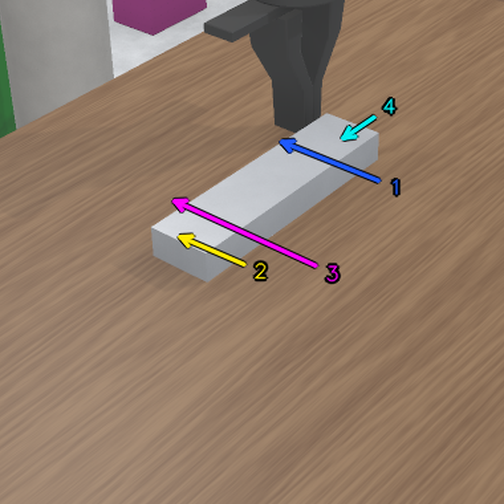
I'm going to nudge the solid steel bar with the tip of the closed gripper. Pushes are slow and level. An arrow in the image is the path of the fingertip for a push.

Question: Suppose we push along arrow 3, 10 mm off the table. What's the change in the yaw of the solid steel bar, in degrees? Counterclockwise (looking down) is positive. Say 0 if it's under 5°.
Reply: -42
